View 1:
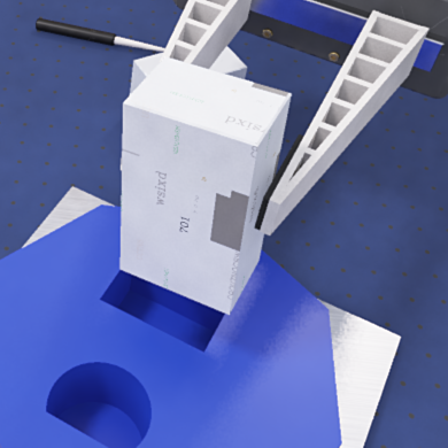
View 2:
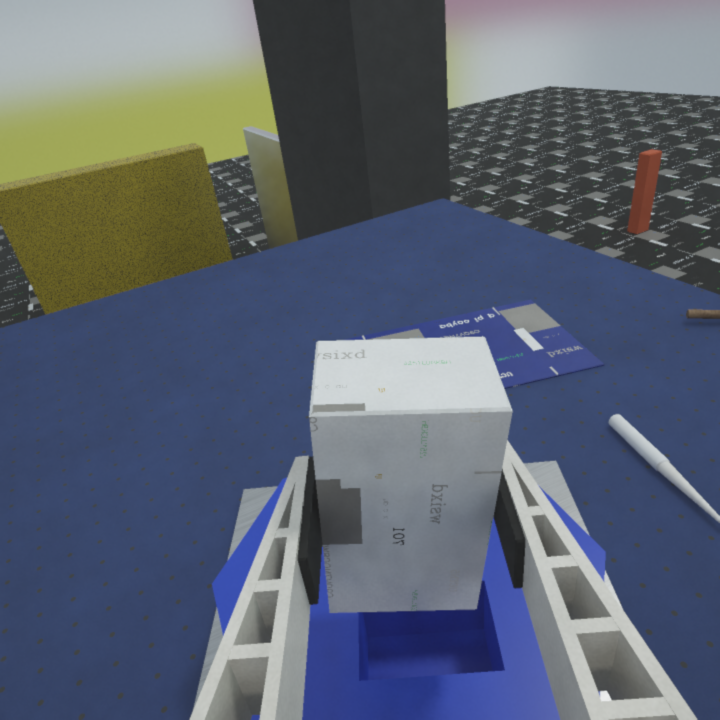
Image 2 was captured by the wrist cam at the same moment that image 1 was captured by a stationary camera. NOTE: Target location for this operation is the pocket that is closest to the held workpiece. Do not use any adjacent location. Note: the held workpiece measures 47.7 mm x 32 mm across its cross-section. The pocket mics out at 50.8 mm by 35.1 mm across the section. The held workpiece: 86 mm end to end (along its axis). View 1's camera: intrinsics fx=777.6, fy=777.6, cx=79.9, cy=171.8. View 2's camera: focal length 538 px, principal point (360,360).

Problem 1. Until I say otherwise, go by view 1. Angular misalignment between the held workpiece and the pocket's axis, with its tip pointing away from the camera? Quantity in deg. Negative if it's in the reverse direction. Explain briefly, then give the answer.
If it were straight, the held workpiece would be seen about 38° from end-on
It's seen about 42° from end-on
Its tail end leans 42 - 38 = 4° further from the camera, so its tip points nearer to the camera
=> -4

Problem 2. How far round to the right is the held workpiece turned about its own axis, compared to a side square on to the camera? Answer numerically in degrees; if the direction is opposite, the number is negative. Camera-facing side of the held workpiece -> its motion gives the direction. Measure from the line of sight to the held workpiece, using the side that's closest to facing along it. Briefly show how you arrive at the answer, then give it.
Across its tip, its midline runs from (139,245) to (242,287)
Square to the camera, that would run from (133,259) to (246,273)
So it's rolled about 20° to the left
=> -20

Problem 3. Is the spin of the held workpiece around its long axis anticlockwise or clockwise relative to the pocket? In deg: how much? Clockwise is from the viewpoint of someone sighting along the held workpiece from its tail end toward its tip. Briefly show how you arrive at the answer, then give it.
Across its tip, its midline runs from (139,245) to (242,287)
Matched to the pocket, that would run from (139,245) to (242,287)
So it's rolled about 0°
=> 0°

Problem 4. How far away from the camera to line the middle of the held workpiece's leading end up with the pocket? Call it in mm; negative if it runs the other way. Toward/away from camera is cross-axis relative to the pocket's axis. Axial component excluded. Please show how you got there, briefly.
View 1: tip at (189,266), pocket at (168,296)
View 2: tip at (399,568), pocket at (425,627)
Let g be the gap along the axis, d the offset away from view 1's camera, and s the offset to the right in view 1
s ≈ 6.0 mm
In view 1 it looks 14.2 mm out along the axis: 0.58 g + 0.81 d - 0.01 s = 14.2
In view 2 it looks 18.8 mm out along the axis: 0.5 g - 0.83 d - 0.25 s = 18.8
Solving: g = 31.9 mm, d = -5.2 mm
=> 5.2

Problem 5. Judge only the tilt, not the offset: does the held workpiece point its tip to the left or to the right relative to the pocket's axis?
right

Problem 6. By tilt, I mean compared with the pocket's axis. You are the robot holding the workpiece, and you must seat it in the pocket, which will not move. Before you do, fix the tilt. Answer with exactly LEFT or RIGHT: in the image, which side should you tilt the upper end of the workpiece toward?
RIGHT
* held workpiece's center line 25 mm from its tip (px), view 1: (194,223)
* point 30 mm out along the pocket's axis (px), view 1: (176,255)
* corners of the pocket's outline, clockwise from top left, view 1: (135,246), (235,294), (204,352), (99,299)
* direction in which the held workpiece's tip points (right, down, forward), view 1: [0.02, 0.75, 0.66]
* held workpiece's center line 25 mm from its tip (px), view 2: (400,522)
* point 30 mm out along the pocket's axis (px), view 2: (421,578)
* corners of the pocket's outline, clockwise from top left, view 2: (358,590), (484,580), (505,670), (359,680)
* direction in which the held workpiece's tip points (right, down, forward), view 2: [0.02, 0.82, 0.58]
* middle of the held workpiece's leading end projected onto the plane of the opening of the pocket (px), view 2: (405,620)
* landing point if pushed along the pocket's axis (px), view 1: (179,309)

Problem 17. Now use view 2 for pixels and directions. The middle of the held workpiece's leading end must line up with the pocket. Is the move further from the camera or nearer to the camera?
nearer

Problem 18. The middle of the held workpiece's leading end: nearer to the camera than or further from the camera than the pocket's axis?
further
